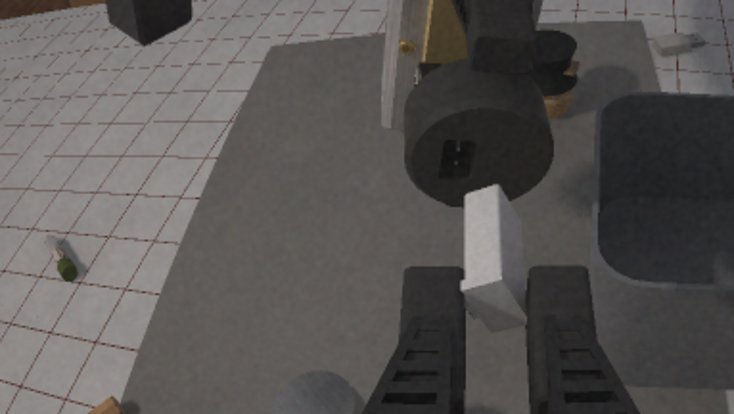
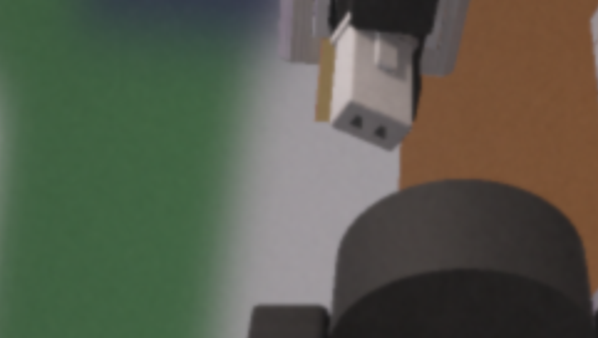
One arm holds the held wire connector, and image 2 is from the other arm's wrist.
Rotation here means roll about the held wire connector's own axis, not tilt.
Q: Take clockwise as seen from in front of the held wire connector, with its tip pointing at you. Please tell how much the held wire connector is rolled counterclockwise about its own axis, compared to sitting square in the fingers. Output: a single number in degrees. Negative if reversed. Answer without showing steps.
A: -24
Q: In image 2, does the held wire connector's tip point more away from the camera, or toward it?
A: Toward
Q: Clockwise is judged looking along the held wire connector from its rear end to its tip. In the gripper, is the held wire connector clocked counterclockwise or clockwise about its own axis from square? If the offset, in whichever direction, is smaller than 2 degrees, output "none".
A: Counterclockwise
